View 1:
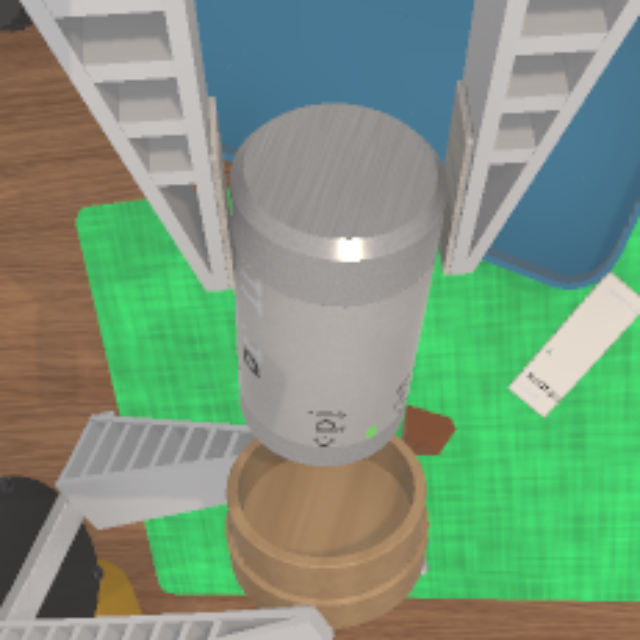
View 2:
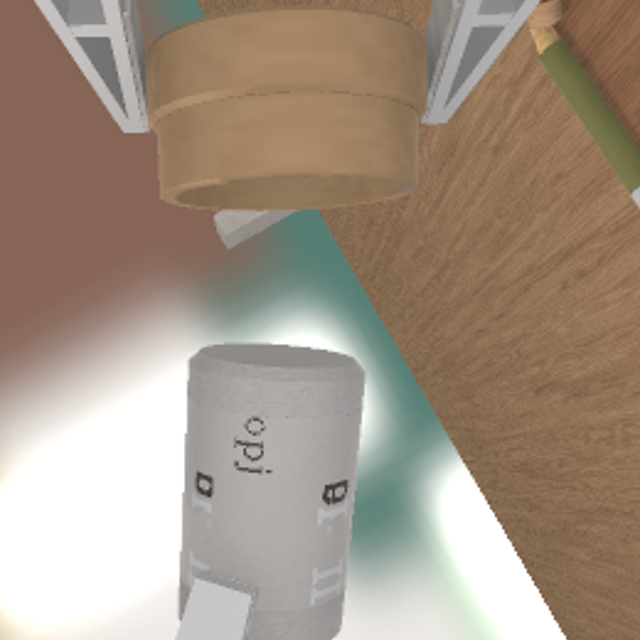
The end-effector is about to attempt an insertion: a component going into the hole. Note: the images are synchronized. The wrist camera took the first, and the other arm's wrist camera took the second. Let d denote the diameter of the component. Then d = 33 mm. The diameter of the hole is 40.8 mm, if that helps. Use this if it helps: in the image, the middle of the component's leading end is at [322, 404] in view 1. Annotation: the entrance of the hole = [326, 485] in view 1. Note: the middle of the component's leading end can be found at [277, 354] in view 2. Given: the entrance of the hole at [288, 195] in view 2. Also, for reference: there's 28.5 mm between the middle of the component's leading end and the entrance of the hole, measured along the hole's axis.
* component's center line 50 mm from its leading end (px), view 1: [338, 195]
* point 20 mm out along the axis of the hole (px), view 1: [324, 424]
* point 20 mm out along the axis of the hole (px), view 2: [291, 308]
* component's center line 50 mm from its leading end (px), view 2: [260, 601]
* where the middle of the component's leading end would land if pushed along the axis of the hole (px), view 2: [273, 196]
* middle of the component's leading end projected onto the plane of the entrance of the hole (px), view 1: [324, 495]

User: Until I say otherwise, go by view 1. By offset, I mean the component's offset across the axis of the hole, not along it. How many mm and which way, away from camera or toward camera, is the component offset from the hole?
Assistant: 3 mm toward the camera.

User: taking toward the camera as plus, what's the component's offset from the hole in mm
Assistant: +3 mm

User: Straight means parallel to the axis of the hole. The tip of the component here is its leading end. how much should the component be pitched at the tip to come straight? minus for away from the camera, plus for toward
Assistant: +7°

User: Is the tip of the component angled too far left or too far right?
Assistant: Too far left

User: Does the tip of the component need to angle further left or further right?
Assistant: Further right

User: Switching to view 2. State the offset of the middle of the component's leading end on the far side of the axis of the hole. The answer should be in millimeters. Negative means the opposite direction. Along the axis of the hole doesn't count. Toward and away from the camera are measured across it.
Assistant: 0
